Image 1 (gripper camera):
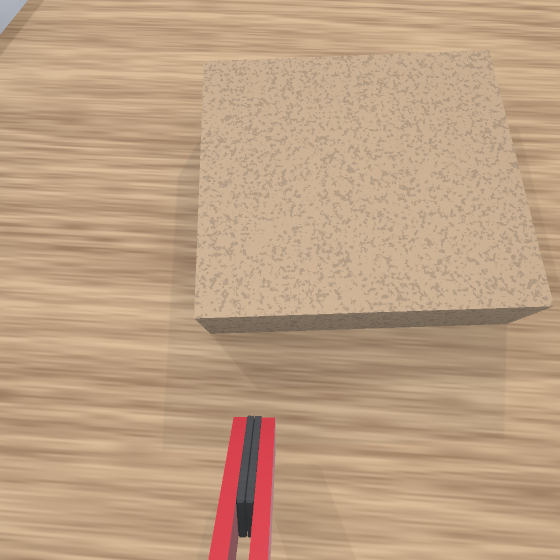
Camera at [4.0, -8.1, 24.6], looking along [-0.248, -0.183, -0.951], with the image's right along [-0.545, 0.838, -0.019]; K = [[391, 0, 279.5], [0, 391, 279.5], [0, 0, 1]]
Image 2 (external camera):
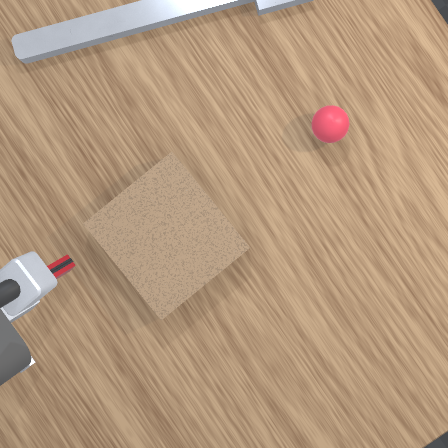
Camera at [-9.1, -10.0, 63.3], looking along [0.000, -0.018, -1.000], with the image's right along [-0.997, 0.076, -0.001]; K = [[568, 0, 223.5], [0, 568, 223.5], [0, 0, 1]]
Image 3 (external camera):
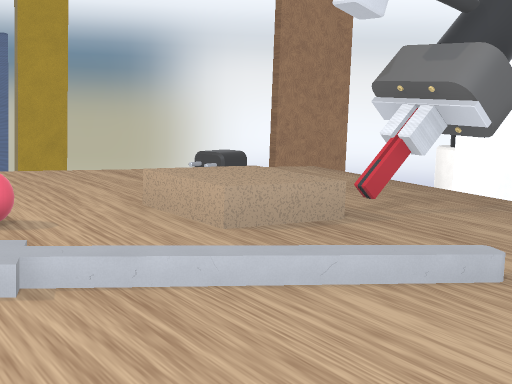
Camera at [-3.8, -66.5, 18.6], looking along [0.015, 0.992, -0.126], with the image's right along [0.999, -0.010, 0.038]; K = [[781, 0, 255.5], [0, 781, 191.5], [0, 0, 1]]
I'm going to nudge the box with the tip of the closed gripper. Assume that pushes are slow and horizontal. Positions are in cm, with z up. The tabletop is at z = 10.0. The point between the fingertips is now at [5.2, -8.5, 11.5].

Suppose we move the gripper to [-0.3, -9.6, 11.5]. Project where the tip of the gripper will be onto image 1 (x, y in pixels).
[317, 275]

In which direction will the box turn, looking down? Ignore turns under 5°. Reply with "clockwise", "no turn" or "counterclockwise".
no turn
